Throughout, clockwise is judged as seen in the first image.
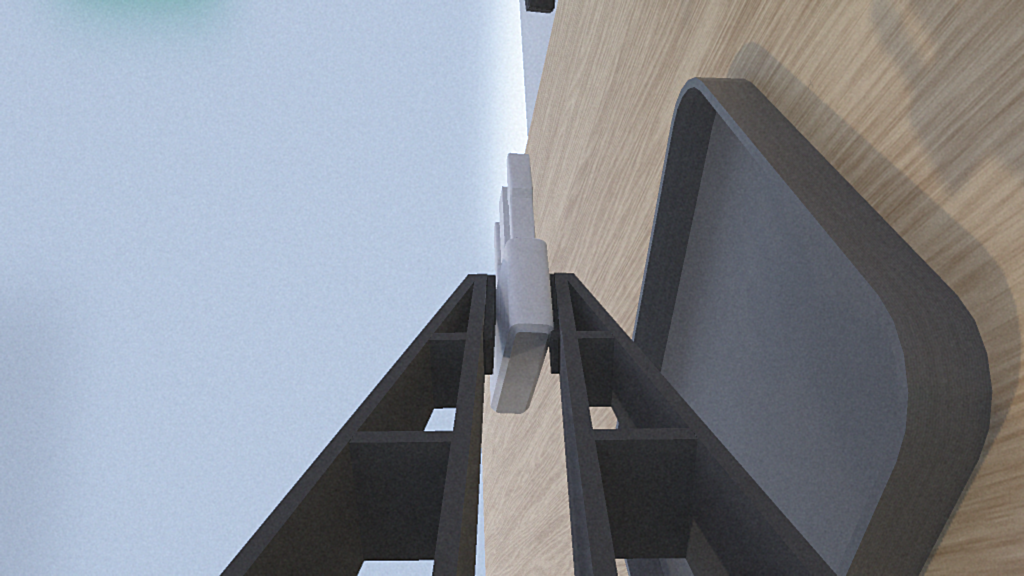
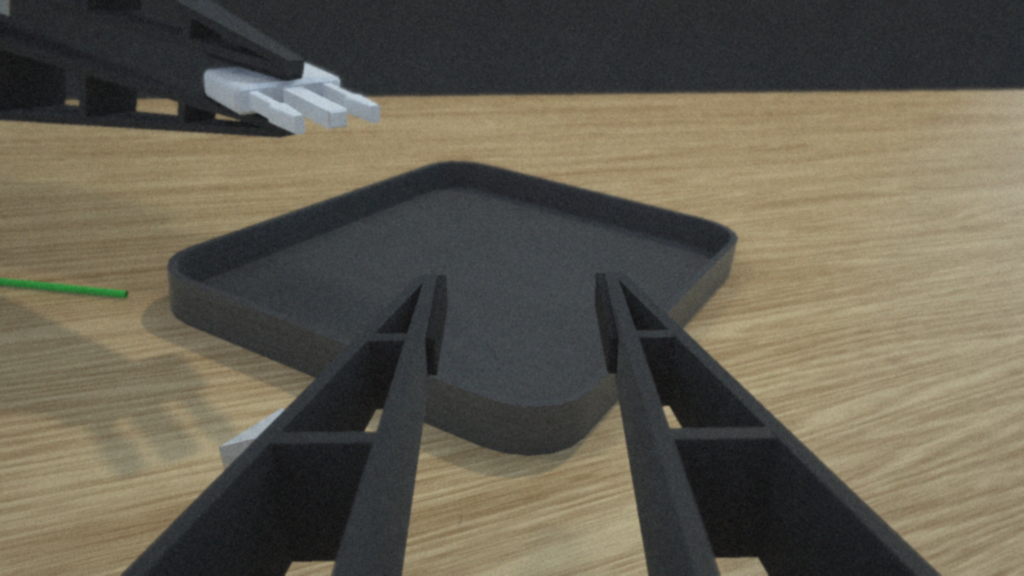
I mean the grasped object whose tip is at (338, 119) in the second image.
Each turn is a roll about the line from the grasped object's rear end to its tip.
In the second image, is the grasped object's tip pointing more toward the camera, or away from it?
toward
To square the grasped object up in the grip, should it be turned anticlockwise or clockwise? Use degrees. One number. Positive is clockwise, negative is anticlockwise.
-9
